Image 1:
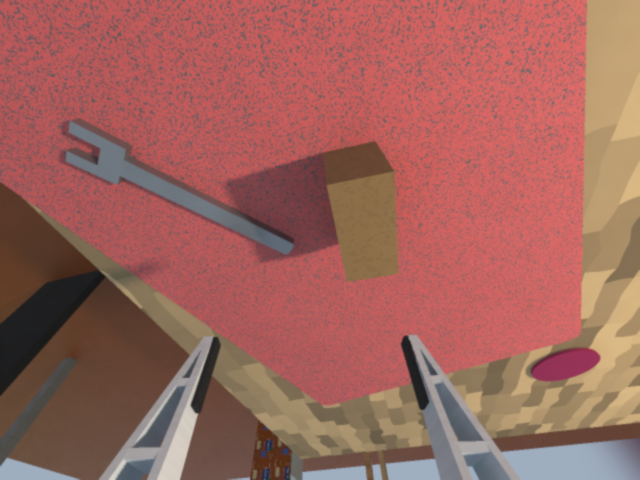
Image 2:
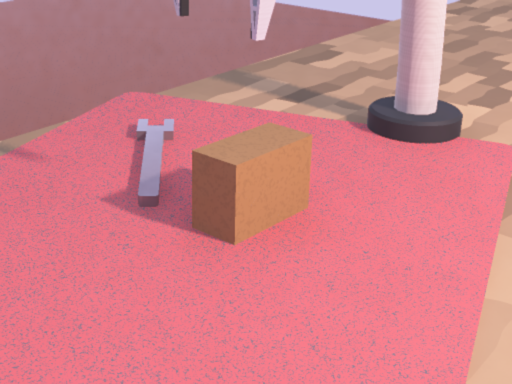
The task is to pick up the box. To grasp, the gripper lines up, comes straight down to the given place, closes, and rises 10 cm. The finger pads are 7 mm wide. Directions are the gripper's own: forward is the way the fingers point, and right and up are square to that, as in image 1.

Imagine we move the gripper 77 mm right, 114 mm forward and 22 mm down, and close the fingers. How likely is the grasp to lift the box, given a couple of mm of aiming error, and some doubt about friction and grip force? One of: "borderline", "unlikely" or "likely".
unlikely

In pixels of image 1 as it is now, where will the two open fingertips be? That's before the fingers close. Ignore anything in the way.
(353, 234) and (448, 234)

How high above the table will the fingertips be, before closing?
18 mm

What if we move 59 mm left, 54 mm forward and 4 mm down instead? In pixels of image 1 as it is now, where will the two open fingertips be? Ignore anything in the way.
(149, 265) and (283, 266)

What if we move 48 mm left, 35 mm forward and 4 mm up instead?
(146, 278) and (299, 278)
